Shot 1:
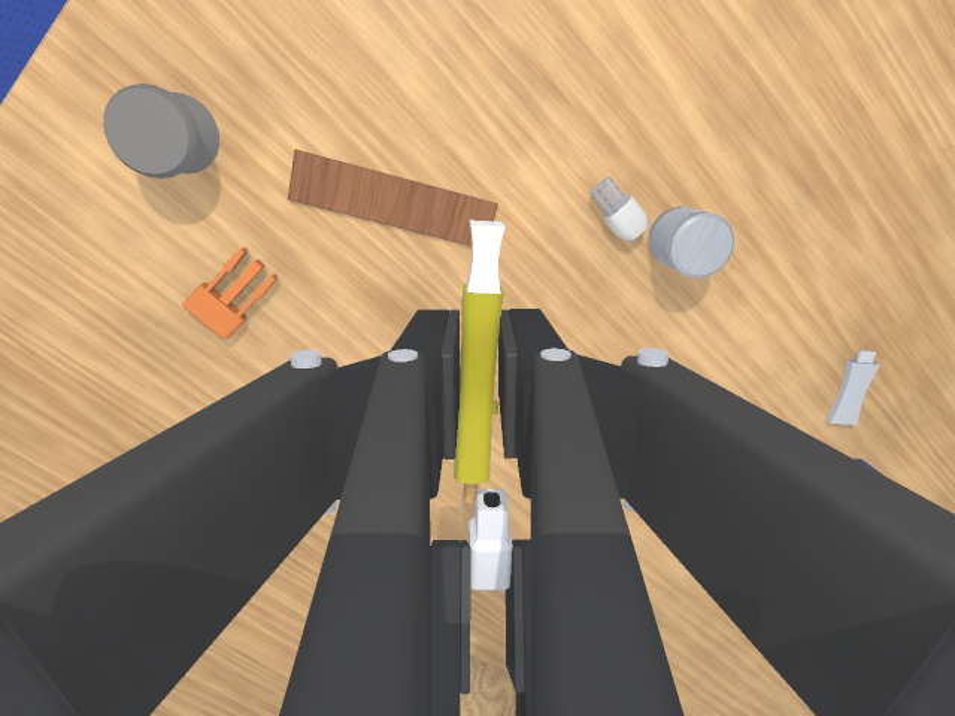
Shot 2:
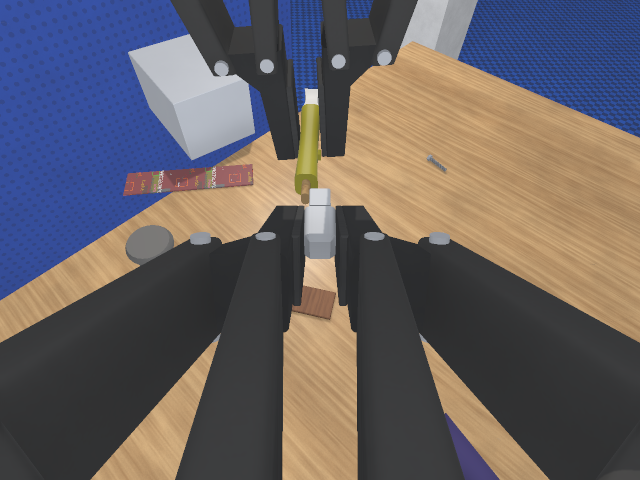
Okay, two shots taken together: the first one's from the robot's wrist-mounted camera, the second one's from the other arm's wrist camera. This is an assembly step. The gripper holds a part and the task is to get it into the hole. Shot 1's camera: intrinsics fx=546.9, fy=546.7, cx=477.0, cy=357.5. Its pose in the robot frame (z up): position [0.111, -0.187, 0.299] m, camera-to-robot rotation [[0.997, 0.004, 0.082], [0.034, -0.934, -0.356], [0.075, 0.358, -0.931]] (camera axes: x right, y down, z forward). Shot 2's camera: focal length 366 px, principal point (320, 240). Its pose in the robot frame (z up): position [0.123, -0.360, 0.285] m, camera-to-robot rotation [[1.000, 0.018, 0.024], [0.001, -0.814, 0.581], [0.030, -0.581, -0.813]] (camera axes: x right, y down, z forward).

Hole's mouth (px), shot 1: (491, 499)
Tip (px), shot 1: (469, 497)
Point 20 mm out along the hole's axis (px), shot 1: (495, 427)
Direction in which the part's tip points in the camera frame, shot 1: [-0.06, 0.94, 0.32]
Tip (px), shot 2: (305, 198)
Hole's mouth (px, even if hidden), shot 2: (320, 197)
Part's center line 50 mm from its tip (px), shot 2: (310, 119)
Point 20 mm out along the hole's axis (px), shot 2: (320, 161)
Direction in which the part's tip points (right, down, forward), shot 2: [-0.03, 0.79, -0.61]
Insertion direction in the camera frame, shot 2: [0.00, 0.79, -0.61]
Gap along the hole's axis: 0.2 mm
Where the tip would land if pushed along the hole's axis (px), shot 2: (305, 199)
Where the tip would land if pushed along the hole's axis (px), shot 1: (469, 497)
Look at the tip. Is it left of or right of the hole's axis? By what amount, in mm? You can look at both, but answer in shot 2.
Left, 5.5 mm
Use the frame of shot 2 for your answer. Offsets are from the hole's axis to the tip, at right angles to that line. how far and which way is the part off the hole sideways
5.5 mm left
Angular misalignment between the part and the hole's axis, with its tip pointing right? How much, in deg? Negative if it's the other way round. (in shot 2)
-2
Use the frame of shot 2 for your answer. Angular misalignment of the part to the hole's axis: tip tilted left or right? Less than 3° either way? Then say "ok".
ok
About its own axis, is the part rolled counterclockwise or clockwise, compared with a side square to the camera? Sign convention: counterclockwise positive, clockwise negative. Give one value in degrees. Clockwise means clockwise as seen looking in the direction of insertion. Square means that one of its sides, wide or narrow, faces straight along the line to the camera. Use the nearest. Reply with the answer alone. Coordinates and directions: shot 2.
-5
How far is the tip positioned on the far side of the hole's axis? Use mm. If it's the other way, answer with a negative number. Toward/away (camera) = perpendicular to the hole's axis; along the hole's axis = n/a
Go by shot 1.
0.3
